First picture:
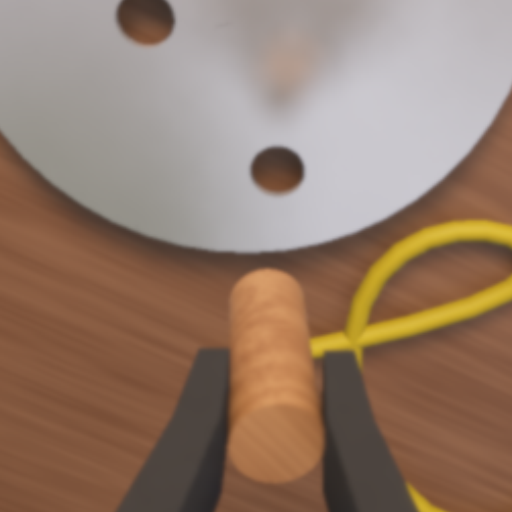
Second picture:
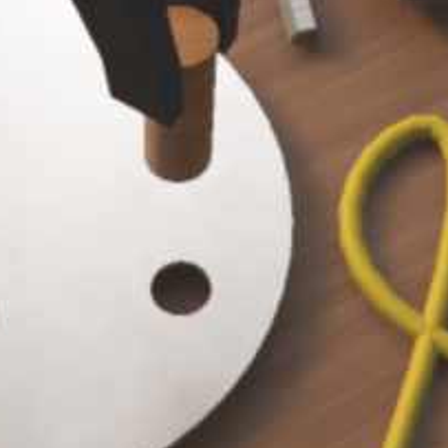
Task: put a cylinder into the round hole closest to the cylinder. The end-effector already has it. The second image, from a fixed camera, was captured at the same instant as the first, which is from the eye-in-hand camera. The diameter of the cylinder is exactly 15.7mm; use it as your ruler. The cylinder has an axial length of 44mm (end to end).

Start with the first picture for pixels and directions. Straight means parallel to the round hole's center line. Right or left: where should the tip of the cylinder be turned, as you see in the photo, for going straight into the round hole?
right

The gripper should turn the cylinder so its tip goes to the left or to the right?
So the tip goes to the right.

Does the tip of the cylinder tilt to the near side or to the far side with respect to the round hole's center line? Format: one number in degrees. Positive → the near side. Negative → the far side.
-1
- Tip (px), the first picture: [266, 302]
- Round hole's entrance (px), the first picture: [277, 171]
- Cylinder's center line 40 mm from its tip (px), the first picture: [276, 428]
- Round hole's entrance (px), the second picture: [181, 288]
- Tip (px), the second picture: [177, 154]
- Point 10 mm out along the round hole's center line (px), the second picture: [180, 270]
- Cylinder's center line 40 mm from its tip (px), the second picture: [180, 46]
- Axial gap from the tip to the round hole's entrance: 69 mm
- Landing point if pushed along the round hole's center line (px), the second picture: [182, 290]
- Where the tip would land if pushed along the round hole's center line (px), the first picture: [276, 174]

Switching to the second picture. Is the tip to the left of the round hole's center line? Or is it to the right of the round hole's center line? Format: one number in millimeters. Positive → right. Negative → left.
0
